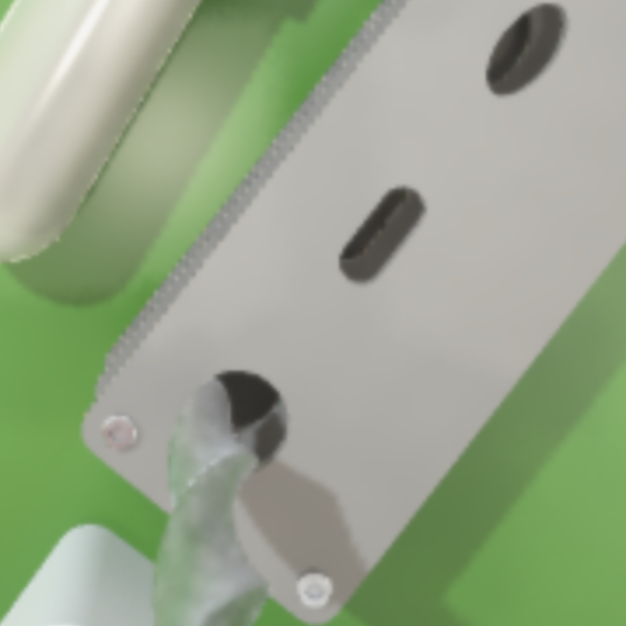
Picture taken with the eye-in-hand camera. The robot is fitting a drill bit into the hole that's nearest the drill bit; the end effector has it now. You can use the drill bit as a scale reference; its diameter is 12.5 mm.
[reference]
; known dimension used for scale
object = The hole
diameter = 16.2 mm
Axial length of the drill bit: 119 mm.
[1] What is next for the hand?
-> Shift the drill bit 3.8 mm right and 1.5 mm farther from the camera. Then slide it straight in.
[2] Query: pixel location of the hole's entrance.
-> [237, 422]
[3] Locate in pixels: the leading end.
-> [213, 418]
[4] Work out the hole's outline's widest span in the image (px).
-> 104 px
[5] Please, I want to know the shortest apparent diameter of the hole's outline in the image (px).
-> 102 px
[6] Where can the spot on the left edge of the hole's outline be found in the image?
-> [186, 422]
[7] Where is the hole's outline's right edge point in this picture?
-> [289, 421]
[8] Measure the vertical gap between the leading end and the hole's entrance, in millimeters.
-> 2.1 mm
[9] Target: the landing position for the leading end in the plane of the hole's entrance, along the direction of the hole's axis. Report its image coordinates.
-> [213, 413]
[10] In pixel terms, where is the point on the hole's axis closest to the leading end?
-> [237, 427]
